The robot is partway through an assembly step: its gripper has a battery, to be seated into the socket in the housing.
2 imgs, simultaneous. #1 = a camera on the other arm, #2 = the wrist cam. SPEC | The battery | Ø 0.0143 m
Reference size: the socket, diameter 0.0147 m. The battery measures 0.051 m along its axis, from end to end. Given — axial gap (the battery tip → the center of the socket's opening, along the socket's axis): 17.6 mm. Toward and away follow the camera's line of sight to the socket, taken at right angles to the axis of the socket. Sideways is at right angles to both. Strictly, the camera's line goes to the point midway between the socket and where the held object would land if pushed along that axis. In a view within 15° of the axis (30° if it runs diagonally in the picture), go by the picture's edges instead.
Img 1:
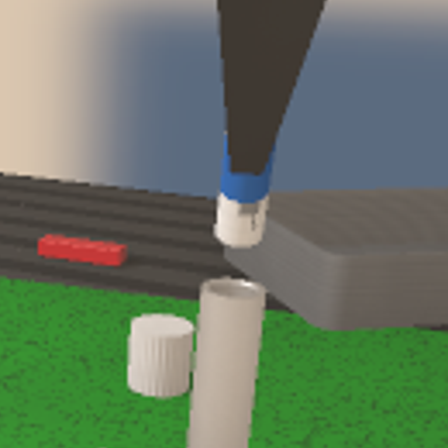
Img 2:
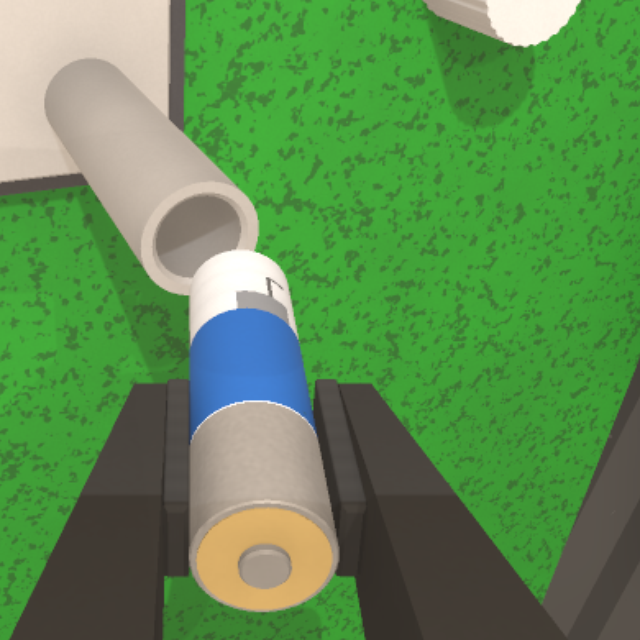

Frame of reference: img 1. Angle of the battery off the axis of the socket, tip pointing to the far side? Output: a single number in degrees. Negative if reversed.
20.1
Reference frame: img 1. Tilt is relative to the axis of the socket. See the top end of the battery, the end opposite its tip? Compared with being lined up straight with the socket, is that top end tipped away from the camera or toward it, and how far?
Toward the camera, 20.1 degrees.
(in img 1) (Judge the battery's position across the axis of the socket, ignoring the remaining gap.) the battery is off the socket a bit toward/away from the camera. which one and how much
toward, 1 mm
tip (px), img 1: (238, 234)
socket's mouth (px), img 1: (233, 288)
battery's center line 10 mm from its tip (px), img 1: (242, 207)
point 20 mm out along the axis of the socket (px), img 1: (240, 226)
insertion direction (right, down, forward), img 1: [-0.03, 0.92, 0.39]
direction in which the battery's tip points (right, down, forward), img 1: [0.03, 0.73, 0.68]
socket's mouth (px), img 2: (201, 239)
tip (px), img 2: (238, 292)
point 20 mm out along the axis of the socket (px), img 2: (250, 300)
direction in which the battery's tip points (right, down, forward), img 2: [0.00, -0.42, 0.91]
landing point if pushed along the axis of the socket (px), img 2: (196, 239)
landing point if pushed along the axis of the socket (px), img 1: (233, 288)
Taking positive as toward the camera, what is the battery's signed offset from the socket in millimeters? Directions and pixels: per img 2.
+1 mm
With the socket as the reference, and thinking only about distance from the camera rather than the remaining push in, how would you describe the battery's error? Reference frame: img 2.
Closer to the camera than the target
